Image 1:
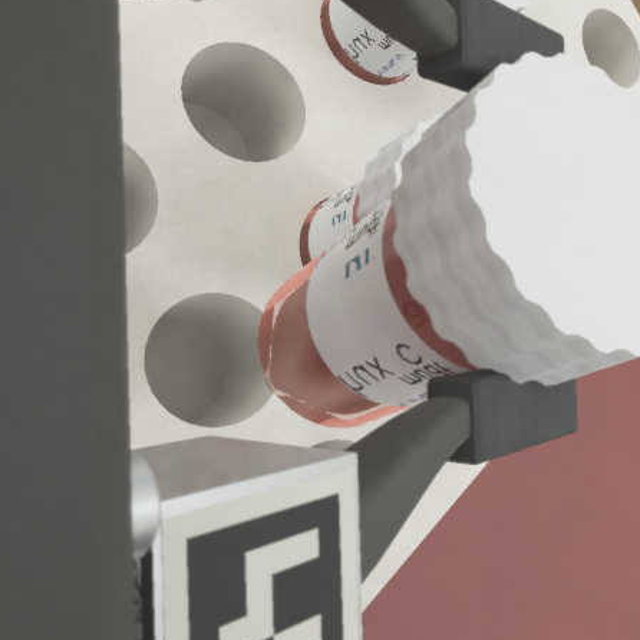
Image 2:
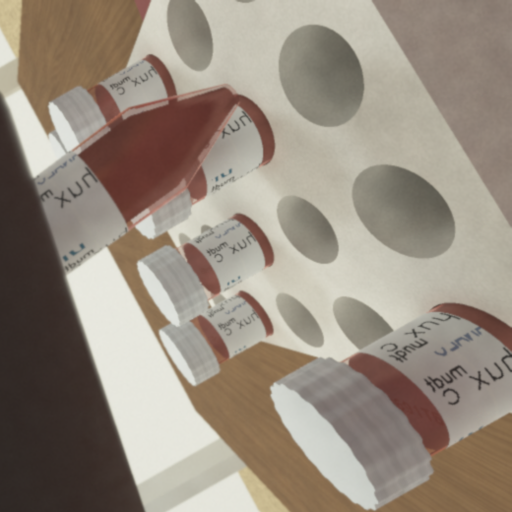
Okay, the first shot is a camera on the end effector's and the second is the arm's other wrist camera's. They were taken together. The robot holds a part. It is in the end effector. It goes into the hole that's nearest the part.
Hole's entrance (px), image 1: (217, 359)
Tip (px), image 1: (283, 377)
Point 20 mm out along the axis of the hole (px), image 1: (250, 349)
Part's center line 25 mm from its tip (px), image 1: (339, 345)
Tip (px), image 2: (230, 94)
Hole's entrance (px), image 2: (317, 78)
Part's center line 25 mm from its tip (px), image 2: (154, 150)
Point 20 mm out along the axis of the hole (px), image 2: (252, 115)
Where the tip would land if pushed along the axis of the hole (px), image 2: (300, 55)
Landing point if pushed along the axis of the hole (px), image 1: (243, 385)
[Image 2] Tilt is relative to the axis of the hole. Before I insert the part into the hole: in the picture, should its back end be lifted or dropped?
Lifted
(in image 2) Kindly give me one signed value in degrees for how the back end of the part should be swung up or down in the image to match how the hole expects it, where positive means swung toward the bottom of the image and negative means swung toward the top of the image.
-7°
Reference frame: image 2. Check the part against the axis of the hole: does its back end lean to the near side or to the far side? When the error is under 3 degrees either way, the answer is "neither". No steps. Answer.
Far side
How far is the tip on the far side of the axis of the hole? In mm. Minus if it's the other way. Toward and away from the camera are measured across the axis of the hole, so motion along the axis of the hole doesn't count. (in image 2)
1.7
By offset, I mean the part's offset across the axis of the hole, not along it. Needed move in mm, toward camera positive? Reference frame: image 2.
1.7 mm
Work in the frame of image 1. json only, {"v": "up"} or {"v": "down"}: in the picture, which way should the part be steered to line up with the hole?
{"v": "up"}
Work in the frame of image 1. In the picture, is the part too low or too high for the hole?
It's too low in the picture.
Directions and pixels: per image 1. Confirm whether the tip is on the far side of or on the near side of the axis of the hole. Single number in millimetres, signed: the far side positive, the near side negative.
4.1
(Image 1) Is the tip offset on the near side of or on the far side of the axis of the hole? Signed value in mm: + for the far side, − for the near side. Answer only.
4.1
